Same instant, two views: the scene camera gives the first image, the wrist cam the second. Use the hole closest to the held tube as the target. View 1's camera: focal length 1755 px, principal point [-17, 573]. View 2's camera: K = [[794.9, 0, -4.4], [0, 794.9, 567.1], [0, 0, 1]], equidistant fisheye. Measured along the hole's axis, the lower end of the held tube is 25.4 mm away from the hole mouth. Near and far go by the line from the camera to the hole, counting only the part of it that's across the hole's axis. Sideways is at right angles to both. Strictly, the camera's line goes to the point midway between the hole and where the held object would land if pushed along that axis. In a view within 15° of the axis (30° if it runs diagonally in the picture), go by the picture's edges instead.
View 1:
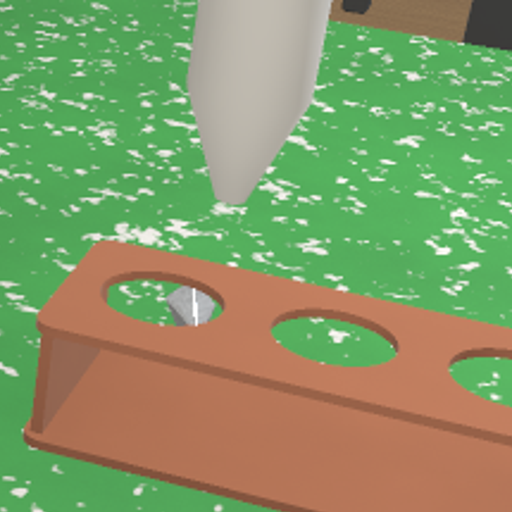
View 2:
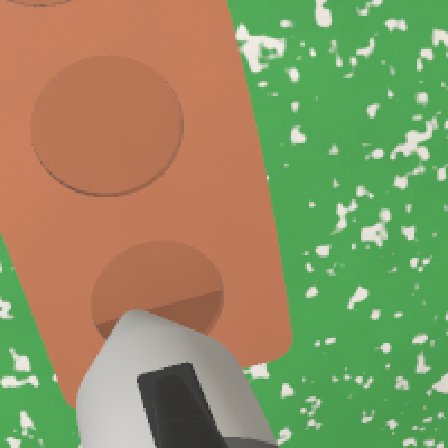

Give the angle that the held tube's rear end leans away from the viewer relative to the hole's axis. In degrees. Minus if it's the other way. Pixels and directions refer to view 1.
0
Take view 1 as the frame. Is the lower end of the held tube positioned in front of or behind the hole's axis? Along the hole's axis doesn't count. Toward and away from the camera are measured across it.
Behind
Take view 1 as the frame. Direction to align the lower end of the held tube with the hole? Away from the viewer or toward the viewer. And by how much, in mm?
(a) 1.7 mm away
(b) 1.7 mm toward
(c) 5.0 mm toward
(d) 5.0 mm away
c
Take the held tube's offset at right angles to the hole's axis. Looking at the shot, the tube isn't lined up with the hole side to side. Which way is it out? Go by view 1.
Right
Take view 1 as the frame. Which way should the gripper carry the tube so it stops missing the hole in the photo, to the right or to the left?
It should carry it to the left.
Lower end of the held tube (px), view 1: [230, 198]
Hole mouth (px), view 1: [162, 297]
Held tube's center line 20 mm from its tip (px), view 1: [244, 116]
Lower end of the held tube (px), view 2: [136, 325]
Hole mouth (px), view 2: [158, 301]
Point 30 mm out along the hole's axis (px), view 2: [188, 374]
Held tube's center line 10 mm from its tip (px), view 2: [145, 353]
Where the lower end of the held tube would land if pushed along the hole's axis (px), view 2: [115, 268]
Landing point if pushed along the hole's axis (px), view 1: [213, 296]
